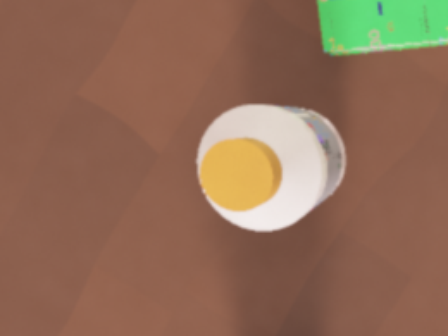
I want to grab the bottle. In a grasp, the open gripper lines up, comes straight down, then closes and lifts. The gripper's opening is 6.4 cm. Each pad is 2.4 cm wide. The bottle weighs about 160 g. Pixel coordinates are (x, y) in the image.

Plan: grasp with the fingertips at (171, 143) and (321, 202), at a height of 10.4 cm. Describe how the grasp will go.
It's held firmly, and lifts cleanly.
